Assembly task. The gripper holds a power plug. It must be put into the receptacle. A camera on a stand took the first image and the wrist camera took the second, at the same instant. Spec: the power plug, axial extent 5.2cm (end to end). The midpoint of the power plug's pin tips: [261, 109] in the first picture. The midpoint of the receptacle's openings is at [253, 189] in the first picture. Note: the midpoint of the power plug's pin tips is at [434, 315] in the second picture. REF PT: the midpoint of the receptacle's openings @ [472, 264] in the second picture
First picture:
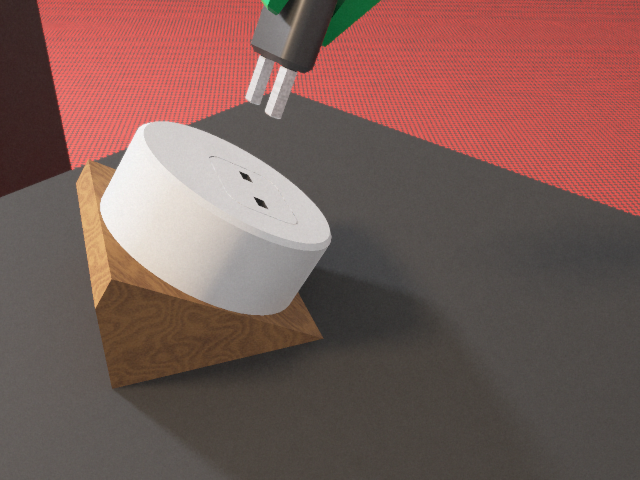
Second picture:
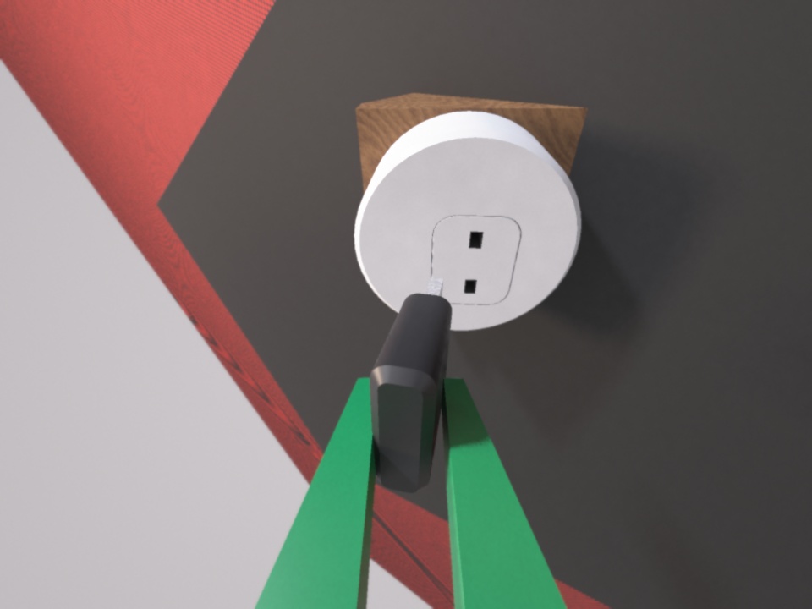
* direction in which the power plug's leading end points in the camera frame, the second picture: [0.20, -0.49, 0.85]
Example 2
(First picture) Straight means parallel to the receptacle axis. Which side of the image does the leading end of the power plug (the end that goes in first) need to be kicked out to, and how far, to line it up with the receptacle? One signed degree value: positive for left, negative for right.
11°
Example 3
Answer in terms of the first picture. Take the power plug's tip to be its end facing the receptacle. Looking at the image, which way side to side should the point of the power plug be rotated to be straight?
Left
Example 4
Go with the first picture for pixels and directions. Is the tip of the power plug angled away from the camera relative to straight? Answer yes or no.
no
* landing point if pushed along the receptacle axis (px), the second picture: [435, 266]
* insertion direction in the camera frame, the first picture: [-0.52, 0.79, 0.31]
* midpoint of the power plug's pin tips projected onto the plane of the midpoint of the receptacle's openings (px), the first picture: [221, 177]
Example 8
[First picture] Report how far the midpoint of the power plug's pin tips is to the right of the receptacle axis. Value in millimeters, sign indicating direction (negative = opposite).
-12.7
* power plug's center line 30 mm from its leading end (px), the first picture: [289, 29]
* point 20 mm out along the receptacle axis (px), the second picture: [477, 294]
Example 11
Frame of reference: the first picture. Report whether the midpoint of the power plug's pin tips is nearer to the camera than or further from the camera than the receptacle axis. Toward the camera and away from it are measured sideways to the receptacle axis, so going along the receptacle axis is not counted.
nearer
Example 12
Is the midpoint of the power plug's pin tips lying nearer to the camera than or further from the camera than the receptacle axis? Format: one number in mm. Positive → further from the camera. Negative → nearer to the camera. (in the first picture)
-8.0
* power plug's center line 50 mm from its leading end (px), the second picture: [401, 436]
